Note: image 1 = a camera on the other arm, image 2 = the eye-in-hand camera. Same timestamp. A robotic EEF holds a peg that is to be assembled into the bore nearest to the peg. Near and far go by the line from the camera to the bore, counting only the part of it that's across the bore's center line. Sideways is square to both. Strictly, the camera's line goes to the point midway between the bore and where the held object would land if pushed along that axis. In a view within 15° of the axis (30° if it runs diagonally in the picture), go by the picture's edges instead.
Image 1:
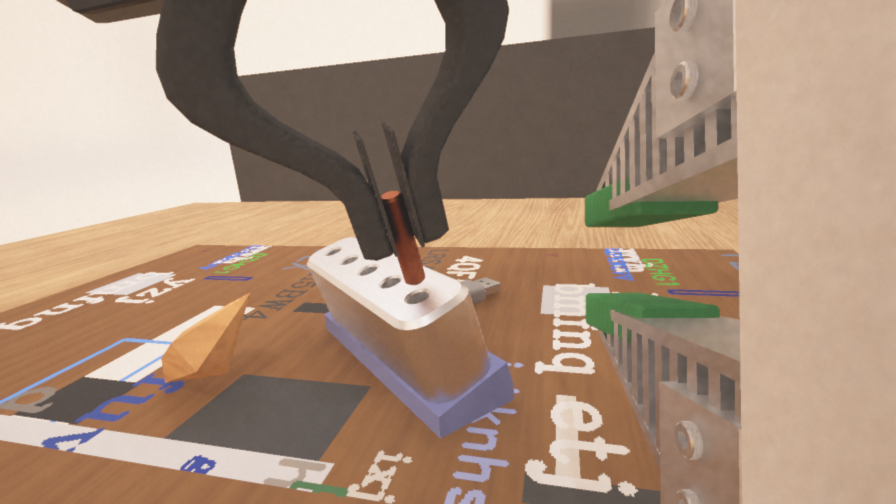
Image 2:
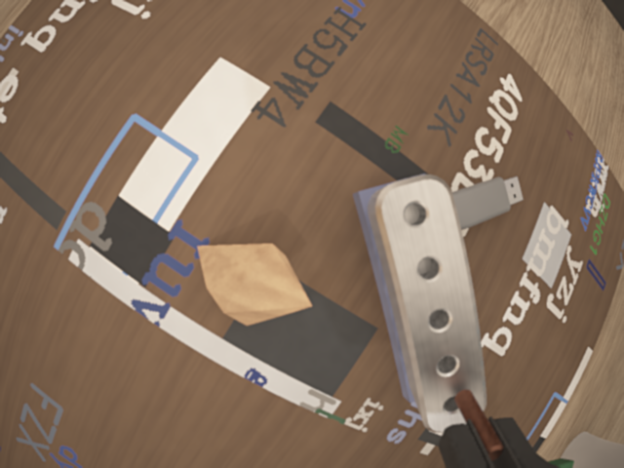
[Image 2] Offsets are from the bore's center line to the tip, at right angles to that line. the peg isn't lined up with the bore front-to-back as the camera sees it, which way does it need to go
back, away from the camera
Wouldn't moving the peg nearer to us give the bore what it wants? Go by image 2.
No
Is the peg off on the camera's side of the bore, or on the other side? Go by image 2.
the camera's side
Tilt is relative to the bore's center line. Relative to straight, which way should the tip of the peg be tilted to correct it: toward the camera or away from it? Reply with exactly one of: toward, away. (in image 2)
away
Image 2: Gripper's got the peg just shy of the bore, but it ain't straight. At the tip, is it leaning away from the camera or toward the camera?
Toward
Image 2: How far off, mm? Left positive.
-4.5 mm
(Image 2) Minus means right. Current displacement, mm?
-4.5 mm
